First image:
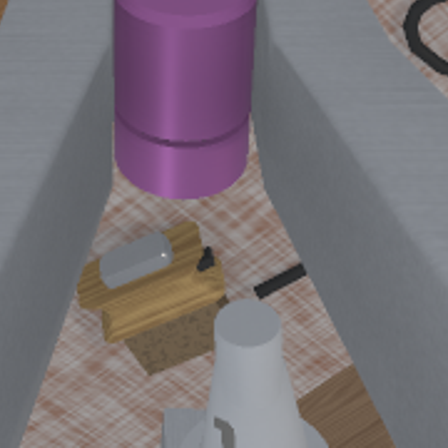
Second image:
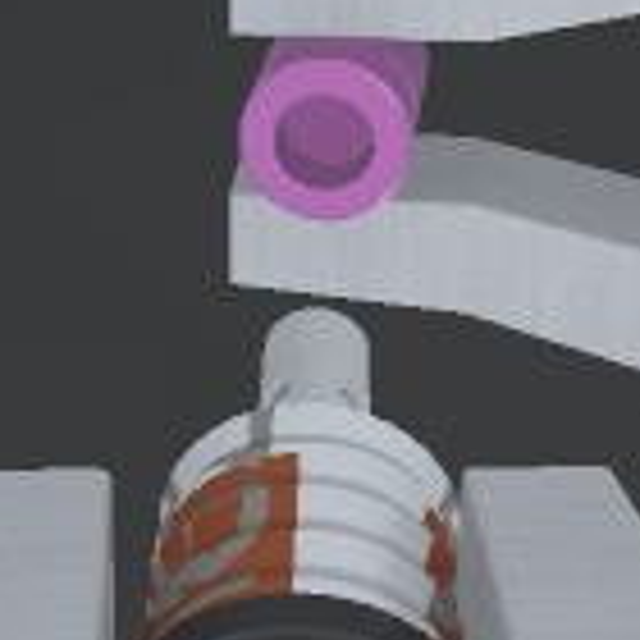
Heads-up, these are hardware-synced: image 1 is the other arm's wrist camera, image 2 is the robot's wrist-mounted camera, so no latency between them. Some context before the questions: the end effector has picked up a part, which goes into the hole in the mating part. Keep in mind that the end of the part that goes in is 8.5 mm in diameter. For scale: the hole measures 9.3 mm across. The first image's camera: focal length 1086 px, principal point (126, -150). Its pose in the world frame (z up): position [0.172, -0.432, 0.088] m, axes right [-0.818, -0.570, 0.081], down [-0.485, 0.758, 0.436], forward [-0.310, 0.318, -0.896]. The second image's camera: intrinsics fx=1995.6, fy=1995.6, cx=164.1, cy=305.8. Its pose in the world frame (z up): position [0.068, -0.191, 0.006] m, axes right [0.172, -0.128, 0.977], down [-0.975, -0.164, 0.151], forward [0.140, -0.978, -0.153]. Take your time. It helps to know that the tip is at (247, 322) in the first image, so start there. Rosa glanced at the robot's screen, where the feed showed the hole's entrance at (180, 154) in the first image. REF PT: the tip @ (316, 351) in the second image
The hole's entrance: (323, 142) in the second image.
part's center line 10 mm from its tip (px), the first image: (250, 384)
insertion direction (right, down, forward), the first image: [0.00, -0.91, -0.42]
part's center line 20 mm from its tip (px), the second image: (310, 492)
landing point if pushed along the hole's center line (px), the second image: (347, 233)
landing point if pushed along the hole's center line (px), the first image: (257, 168)

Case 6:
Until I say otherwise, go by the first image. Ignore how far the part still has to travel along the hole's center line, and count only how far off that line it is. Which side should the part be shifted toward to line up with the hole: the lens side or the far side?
the far side

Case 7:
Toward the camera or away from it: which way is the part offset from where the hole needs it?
Toward

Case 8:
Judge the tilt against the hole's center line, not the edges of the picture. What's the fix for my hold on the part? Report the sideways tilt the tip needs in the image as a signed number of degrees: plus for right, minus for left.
5.0°

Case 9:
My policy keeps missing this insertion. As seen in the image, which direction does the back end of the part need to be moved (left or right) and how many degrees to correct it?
Left, 5.0 degrees

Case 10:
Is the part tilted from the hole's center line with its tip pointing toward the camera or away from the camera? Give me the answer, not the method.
away

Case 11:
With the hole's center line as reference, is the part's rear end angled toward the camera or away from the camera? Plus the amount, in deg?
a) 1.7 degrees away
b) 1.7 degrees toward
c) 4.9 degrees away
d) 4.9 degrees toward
d

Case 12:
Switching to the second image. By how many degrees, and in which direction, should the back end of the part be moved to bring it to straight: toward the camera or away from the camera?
3.1°, toward the camera

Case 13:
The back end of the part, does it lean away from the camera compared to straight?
Yes

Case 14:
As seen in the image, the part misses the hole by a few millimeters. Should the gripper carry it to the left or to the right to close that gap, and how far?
To the left, 4.3 mm

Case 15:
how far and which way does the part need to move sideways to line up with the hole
4.3 mm left
